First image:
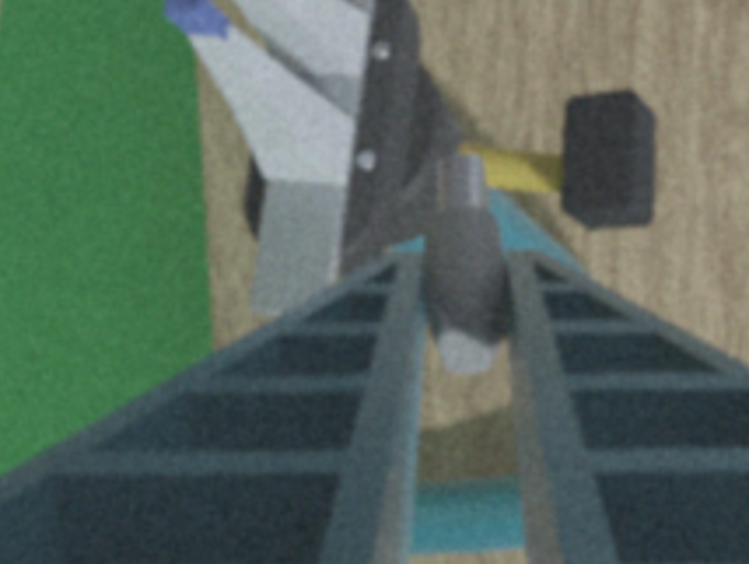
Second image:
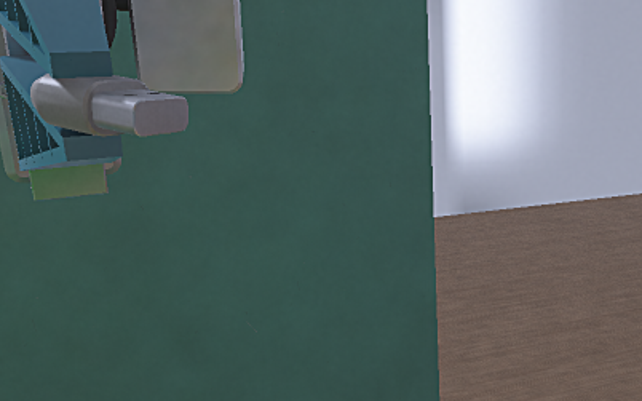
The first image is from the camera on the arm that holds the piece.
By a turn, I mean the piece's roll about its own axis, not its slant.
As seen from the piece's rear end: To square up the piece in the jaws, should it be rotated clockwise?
Yes
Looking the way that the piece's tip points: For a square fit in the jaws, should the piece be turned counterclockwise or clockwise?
Clockwise
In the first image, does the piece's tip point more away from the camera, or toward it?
Away
